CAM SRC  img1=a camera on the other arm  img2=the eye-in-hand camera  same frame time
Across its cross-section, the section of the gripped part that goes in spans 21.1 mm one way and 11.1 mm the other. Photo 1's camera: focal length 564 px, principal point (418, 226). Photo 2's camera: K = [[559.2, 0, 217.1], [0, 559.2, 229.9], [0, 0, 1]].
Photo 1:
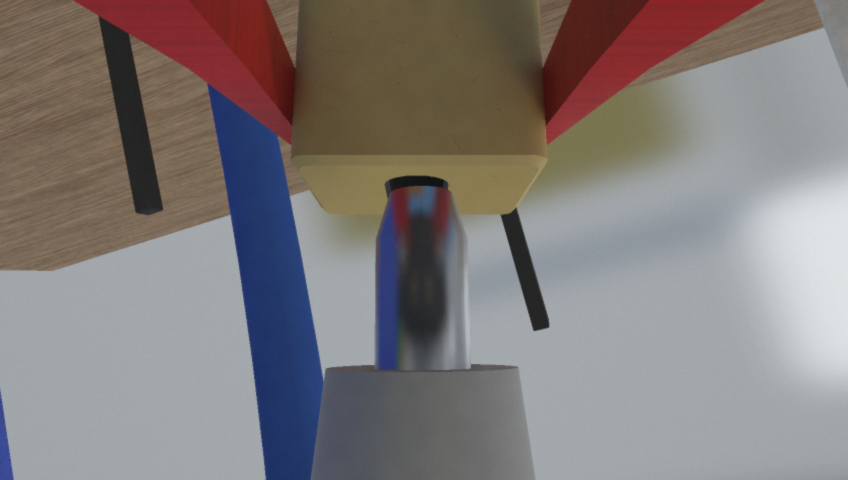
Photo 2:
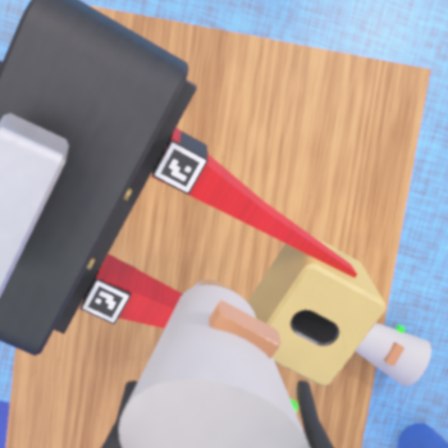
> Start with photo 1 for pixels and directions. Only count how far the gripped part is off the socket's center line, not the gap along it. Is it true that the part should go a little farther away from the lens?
Yes
